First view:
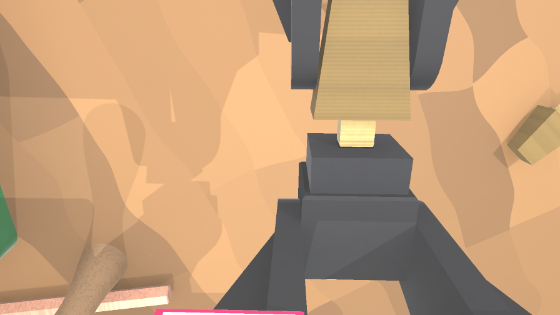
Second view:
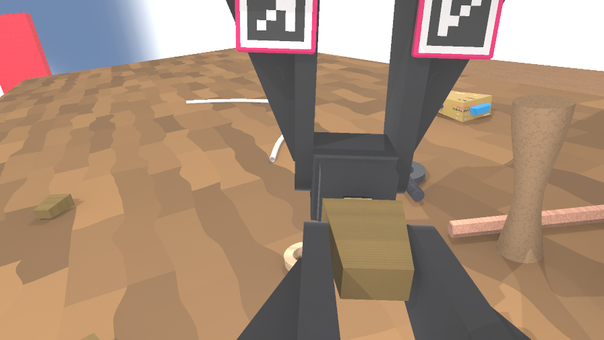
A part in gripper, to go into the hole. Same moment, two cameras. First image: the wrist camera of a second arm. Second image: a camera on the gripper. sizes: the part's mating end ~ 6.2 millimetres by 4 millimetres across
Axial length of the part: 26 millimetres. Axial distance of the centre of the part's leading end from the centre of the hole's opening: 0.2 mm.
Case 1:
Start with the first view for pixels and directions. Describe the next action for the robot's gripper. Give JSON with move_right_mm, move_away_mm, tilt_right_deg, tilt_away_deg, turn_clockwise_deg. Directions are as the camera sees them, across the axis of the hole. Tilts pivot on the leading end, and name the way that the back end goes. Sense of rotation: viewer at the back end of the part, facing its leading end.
{"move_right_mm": 0.0, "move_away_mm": -0.1, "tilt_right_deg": 0, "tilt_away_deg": 0, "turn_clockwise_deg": 0}

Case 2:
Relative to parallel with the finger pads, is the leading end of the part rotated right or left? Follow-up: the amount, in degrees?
0°
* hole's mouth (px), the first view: [354, 144]
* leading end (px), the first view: [354, 143]
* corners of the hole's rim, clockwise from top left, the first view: [335, 140], [369, 141], [374, 148], [338, 148]
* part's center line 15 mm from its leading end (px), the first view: [361, 60]
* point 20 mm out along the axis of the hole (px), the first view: [363, 30]
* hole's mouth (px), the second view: [356, 204]
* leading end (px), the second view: [356, 205]
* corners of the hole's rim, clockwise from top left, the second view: [343, 195], [372, 196], [370, 213], [341, 212]
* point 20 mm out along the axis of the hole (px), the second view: [370, 260]
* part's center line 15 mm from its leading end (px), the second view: [366, 245]
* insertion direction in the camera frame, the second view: [0.01, -0.41, 0.91]
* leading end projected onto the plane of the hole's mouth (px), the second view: [356, 205]
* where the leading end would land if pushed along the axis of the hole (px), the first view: [354, 144]

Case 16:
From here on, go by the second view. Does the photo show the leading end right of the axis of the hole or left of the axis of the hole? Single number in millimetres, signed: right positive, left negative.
0.0
